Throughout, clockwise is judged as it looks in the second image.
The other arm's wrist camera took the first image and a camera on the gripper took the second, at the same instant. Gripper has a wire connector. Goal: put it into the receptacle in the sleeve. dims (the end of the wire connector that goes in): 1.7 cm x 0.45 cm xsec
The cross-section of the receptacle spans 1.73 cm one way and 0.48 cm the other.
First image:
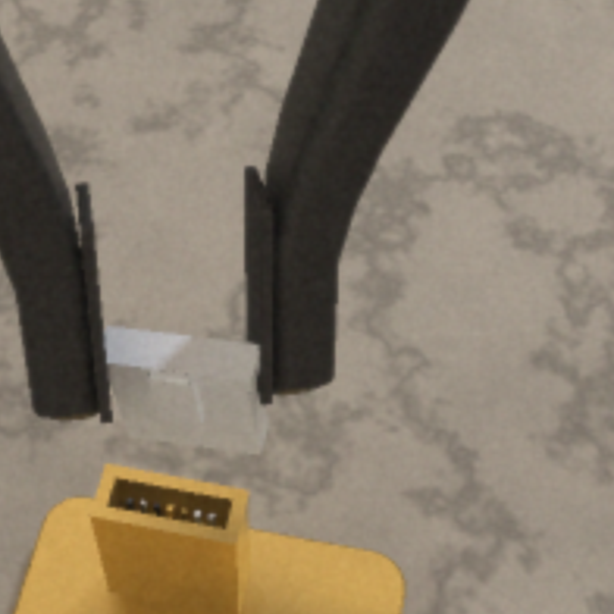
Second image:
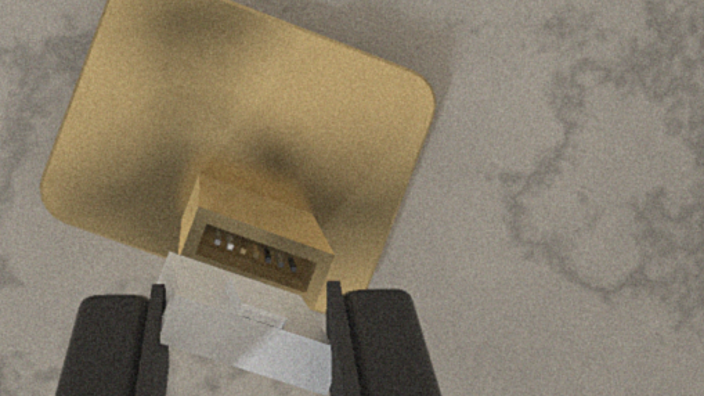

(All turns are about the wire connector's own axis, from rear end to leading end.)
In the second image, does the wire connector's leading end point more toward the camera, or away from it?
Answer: away

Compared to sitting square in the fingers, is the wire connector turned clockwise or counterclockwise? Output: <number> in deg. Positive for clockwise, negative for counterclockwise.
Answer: 22.5
